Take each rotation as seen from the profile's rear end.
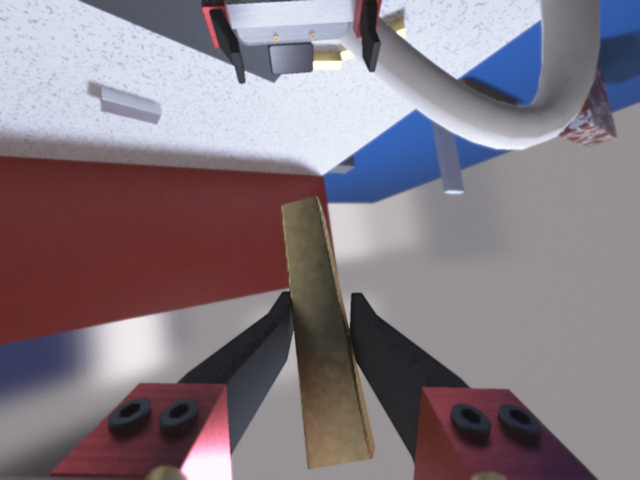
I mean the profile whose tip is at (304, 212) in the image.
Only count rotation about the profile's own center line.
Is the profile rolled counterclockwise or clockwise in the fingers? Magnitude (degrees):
13° counterclockwise
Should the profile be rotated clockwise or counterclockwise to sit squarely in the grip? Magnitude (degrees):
13° clockwise
